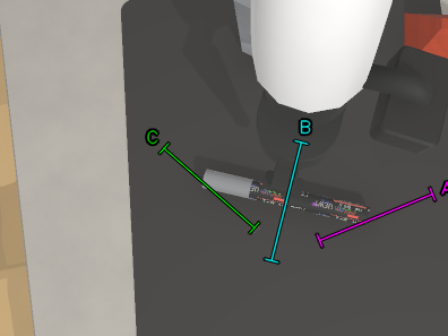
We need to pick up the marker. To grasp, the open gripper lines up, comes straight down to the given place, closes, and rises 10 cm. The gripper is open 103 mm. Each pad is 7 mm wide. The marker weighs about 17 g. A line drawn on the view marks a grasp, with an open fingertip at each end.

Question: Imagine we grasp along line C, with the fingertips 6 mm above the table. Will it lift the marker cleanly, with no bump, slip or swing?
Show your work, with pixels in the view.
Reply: Open fingertips: (164, 148) and (254, 227)
Way in: clear.
The fingers overlap it by 10 mm from their tips.
They meet a corner or a slope.
That's too steep for friction to hold.
Answer: No.
